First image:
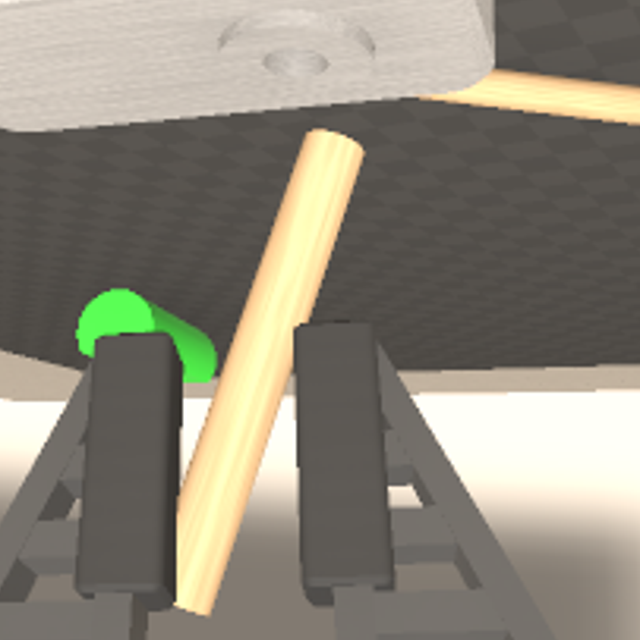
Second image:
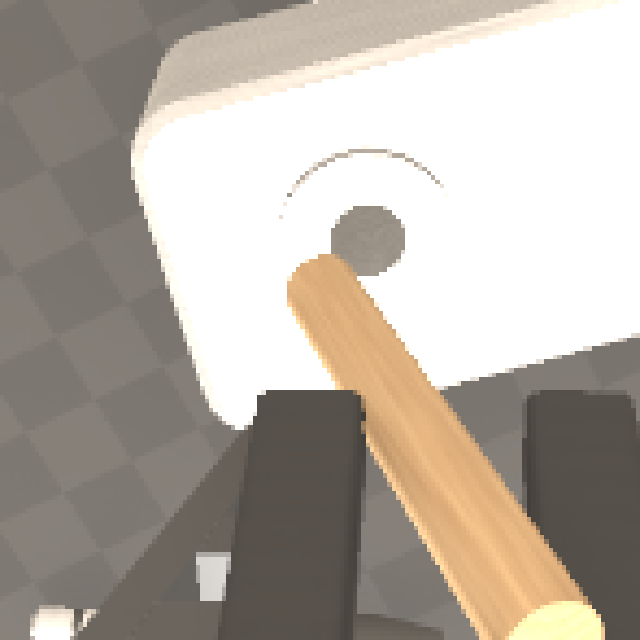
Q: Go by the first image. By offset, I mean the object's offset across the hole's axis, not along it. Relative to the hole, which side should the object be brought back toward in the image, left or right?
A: Left
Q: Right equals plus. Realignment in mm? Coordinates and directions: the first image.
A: -4.1 mm
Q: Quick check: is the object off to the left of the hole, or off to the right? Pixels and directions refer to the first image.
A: It's off to the right.
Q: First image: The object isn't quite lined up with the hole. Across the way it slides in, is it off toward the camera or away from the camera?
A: toward
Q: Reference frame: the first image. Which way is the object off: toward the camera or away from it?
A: Toward the camera, 0.7 mm.
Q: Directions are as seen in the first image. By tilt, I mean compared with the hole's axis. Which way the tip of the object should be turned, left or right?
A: It should be turned to the left.
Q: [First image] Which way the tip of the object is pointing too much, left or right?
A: It points too much to the right.
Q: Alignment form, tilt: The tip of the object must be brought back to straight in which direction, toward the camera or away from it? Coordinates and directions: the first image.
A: The tip must be brought back 2° toward the camera.
